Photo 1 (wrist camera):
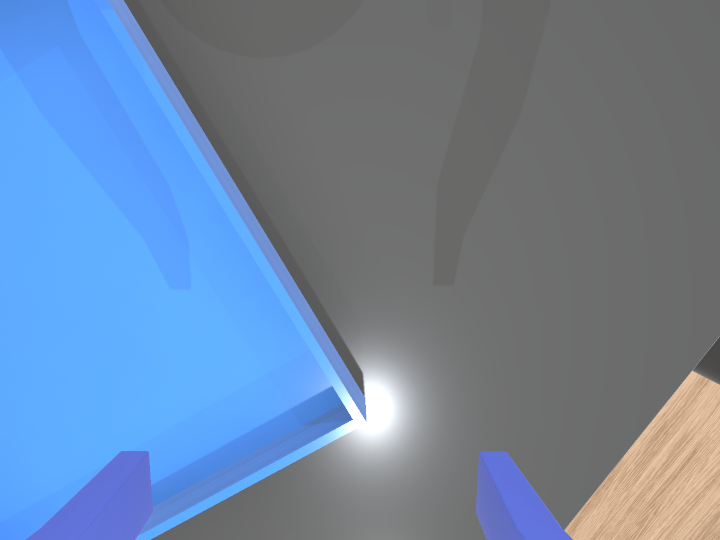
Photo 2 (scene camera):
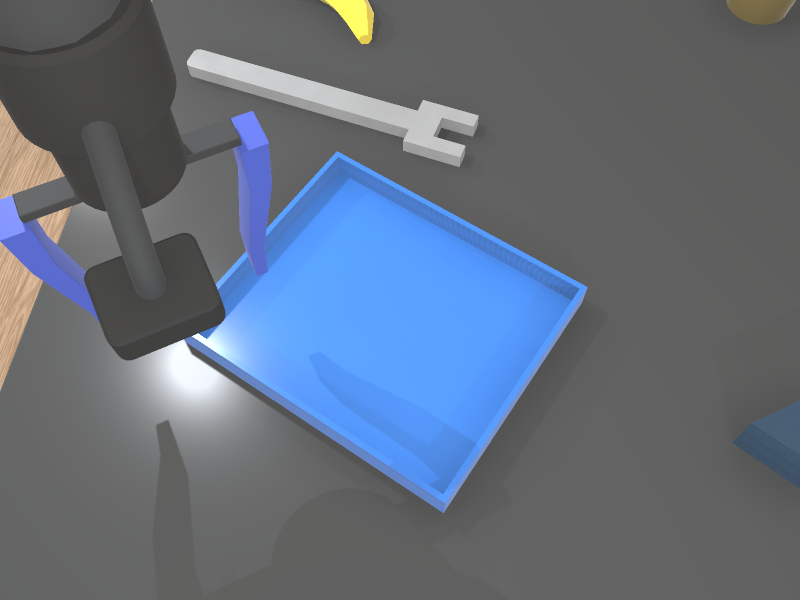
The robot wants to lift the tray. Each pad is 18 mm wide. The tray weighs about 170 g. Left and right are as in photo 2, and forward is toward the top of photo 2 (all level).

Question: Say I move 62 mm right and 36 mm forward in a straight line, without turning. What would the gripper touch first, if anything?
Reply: Nothing
